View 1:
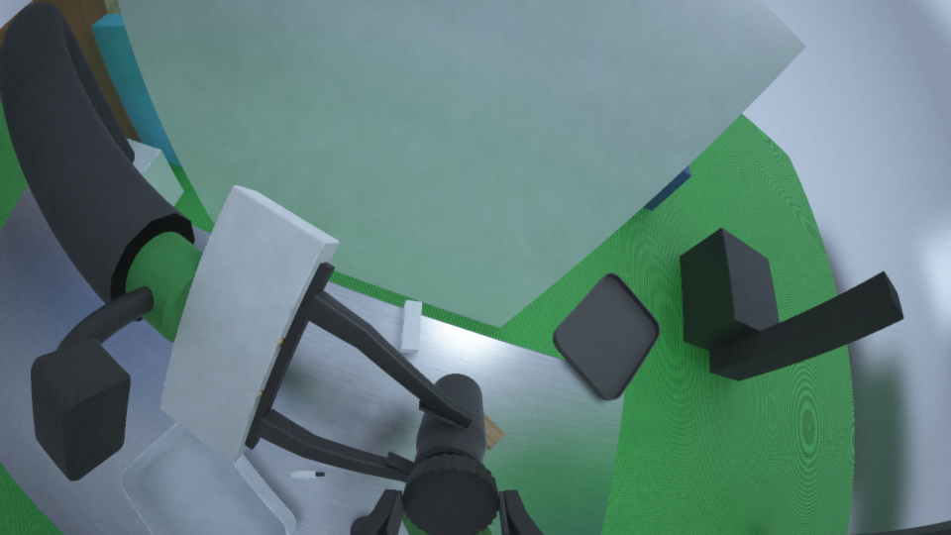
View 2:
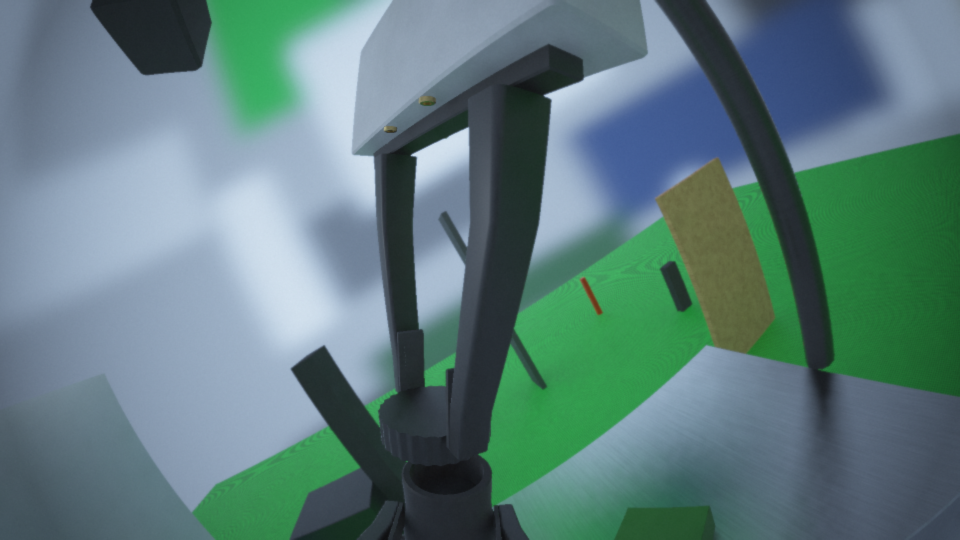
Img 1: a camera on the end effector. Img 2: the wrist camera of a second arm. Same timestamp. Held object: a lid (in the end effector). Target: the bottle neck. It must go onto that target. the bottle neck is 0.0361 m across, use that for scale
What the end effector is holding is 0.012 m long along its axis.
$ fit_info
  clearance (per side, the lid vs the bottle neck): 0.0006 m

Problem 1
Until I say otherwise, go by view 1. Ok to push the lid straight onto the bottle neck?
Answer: Not yet. Shift the lid 2.5 mm left and 2.8 mm farther from the camera. Then slide it straight on.
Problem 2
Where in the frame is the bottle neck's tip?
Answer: [447, 475]
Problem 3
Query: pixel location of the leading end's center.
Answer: [451, 491]
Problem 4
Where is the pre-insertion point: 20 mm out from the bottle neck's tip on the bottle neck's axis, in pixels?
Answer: [445, 498]
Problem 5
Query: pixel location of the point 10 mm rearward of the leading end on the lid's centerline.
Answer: [450, 503]
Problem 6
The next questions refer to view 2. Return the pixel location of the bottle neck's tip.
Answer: [446, 470]
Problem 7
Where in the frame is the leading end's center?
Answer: [435, 434]
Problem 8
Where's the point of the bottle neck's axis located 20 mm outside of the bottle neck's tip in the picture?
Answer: [444, 430]
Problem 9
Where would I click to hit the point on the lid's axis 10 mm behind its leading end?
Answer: [434, 411]
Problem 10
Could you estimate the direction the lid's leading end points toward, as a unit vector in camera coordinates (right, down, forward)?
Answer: [0.01, 0.99, 0.10]
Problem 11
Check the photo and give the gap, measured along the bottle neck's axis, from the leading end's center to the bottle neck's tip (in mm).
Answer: 17.3 mm
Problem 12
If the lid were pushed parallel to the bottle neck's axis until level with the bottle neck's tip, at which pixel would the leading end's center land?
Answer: [438, 469]
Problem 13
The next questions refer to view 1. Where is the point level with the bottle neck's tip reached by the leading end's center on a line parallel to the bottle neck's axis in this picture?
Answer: [453, 471]
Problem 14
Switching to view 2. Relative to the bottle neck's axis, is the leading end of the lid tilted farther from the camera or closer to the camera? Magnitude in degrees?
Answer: closer, 1.0 degrees
